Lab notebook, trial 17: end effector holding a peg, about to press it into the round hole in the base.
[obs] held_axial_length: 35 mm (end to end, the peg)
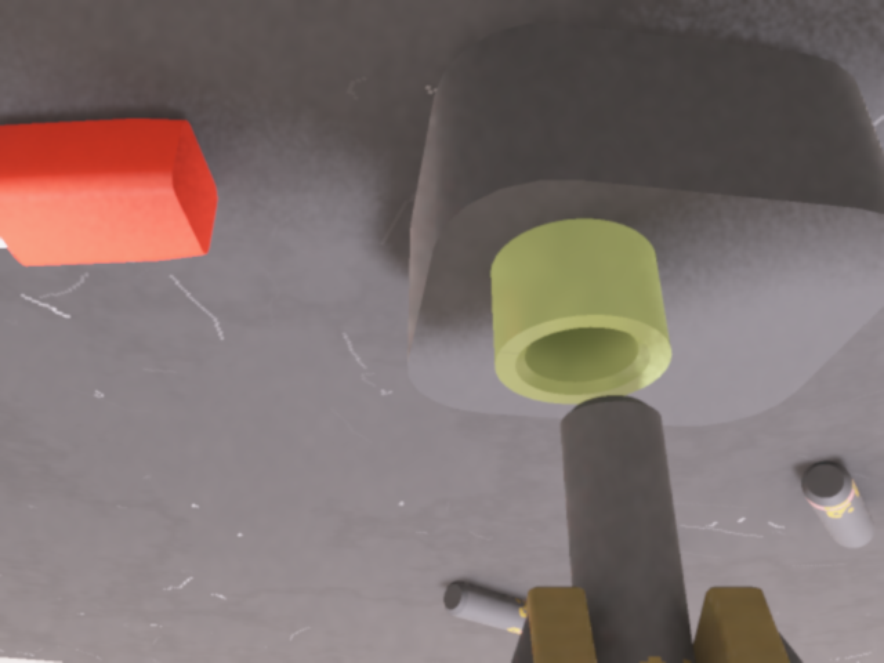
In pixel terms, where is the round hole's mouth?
[582, 363]

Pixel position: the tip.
[609, 411]

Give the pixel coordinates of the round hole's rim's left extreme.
[525, 368]

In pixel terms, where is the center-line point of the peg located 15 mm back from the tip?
[623, 552]

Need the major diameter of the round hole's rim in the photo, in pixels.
115

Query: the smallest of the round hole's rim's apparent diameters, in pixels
57

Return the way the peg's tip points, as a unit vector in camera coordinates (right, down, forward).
[0.00, -0.86, 0.50]

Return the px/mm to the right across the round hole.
9.8

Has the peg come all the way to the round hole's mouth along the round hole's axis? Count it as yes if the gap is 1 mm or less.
No

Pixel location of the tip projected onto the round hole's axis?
[585, 390]

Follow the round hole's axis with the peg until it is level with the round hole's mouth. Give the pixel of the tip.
[605, 384]

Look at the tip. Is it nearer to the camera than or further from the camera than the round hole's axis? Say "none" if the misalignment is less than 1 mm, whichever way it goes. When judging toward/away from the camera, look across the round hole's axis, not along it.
Further

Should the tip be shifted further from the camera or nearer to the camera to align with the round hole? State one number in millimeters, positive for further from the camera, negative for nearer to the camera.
-5

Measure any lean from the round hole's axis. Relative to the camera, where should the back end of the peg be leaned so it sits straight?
Toward the camera

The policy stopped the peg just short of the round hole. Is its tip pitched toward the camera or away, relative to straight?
Its tip is pitched toward the camera.

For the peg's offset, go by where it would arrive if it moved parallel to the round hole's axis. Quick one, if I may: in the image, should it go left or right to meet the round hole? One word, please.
left

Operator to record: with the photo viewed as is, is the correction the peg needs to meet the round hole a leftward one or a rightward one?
Leftward

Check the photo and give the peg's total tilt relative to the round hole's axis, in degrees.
2.4
